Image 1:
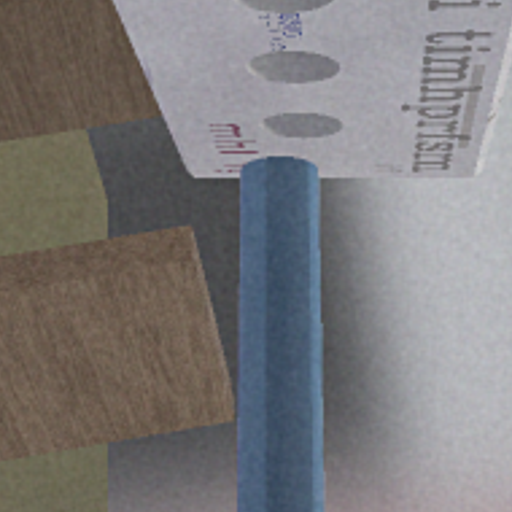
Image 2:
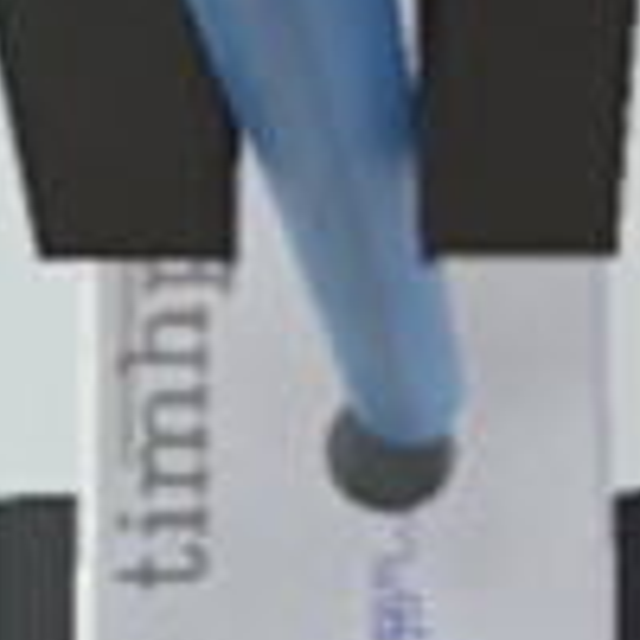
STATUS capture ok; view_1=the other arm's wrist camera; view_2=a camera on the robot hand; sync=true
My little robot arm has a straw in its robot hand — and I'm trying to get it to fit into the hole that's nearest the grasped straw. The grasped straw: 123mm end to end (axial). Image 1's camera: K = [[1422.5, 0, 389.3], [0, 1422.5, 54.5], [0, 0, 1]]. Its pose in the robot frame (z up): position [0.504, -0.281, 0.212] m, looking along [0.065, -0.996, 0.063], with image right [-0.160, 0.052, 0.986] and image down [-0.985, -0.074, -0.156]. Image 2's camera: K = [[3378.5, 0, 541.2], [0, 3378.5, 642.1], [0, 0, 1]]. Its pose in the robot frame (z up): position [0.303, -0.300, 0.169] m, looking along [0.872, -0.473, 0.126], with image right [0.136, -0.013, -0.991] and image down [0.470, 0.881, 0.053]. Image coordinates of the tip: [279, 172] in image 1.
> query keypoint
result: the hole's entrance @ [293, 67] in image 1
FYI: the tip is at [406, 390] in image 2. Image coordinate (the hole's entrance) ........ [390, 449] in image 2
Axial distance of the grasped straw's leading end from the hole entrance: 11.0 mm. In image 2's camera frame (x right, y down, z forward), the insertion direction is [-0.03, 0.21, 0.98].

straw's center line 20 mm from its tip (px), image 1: [280, 361]
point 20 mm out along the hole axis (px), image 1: [289, 254]
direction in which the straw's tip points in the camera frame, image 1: [-0.04, -0.88, 0.47]
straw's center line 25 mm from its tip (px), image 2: [390, 331]
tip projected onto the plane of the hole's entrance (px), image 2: [408, 430]
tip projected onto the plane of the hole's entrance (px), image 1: [281, 72]
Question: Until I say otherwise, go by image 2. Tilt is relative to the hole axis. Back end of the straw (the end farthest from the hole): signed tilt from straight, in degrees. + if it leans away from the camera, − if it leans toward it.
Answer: -7.4°
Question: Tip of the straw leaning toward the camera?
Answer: No
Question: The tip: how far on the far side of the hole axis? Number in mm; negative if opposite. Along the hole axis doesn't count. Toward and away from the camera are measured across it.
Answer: 1.4
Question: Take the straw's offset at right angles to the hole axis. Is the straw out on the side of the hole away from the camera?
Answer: Yes
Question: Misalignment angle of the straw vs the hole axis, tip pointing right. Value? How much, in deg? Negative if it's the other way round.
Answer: 2.1
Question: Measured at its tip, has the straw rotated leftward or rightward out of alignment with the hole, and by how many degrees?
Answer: Rightward, 2.1°
